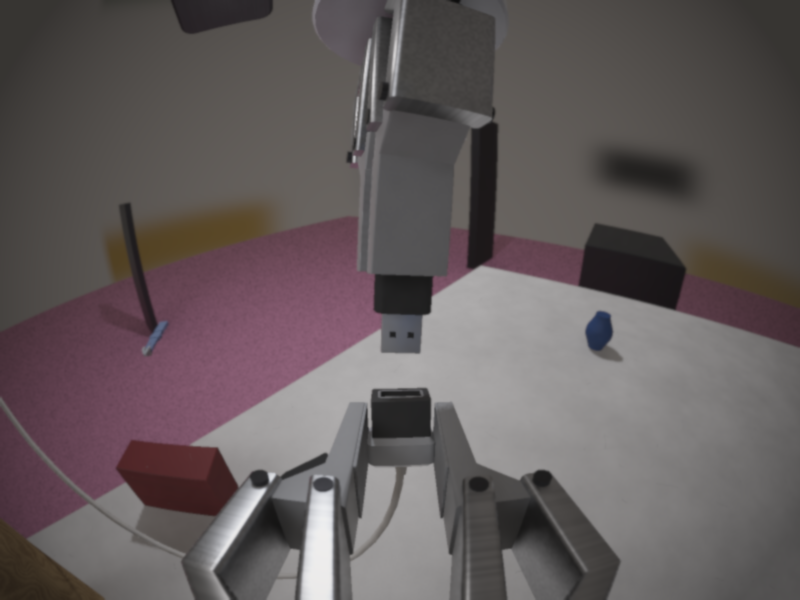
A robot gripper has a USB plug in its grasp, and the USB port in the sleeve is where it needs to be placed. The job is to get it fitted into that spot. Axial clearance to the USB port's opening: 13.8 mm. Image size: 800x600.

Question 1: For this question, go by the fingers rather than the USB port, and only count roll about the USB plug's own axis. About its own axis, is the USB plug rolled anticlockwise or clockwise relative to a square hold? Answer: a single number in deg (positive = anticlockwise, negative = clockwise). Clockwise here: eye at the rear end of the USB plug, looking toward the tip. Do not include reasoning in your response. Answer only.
-13.0
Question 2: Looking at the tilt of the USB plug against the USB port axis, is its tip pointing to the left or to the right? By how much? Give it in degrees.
3.1° left
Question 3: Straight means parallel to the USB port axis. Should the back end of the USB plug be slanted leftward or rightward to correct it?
It should be slanted leftward.
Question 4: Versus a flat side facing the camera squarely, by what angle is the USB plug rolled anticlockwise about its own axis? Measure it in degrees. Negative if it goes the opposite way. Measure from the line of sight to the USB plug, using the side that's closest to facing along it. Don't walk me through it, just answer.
4.4
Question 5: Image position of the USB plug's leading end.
[400, 351]
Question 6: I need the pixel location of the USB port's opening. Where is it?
[400, 393]
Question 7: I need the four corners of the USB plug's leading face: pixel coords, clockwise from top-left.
[380, 349], [419, 350], [420, 354], [380, 353]
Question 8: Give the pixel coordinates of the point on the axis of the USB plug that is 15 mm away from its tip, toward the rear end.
[402, 302]
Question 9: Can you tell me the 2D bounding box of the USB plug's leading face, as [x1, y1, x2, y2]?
[380, 349, 420, 354]
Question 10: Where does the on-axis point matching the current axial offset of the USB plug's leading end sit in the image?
[400, 351]
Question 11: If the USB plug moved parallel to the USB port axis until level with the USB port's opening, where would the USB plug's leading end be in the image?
[400, 393]
